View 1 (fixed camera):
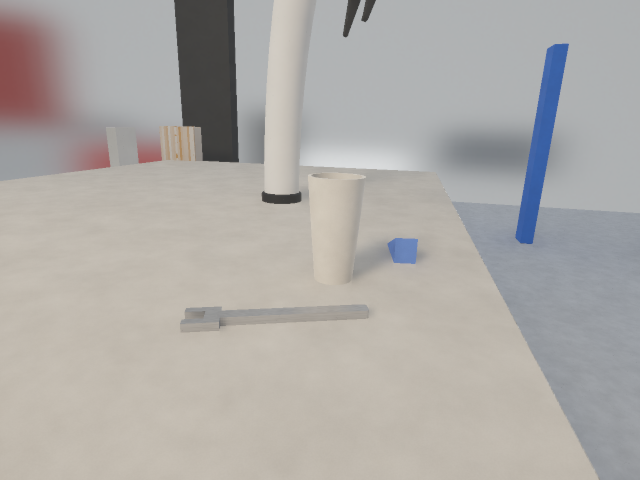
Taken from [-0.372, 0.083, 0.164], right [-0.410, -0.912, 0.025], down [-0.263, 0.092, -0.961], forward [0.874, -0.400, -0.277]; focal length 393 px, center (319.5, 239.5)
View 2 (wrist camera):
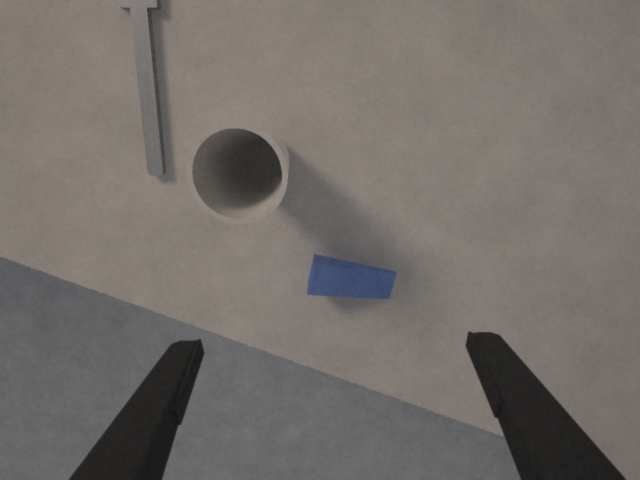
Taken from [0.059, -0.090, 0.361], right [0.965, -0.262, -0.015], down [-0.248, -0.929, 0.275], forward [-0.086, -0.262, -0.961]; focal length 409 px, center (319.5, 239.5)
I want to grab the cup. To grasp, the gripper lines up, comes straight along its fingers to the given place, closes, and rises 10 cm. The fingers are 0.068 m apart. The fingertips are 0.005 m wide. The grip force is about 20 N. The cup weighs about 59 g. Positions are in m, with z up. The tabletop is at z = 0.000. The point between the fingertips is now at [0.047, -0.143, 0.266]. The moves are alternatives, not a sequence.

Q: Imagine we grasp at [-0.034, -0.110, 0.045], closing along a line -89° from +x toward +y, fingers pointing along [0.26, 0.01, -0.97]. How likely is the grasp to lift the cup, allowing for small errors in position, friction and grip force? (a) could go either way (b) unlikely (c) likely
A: b

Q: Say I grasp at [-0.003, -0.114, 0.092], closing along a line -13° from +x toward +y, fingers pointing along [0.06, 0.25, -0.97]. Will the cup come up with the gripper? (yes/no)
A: yes

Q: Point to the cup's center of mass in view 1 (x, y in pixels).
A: [334, 229]

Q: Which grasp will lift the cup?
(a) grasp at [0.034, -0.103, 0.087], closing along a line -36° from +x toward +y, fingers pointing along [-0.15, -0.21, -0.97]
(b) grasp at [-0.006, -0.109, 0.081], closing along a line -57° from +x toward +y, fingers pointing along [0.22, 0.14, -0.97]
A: (b)

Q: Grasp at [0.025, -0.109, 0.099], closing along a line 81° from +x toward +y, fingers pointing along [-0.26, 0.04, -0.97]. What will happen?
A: It slips out as the fingers close.

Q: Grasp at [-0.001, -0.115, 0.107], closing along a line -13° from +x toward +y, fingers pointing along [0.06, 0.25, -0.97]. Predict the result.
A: It's held firmly, and lifts cleanly.

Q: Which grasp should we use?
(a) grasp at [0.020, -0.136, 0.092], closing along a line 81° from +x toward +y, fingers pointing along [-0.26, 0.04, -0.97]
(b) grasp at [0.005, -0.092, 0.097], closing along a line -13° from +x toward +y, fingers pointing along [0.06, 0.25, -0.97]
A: (b)
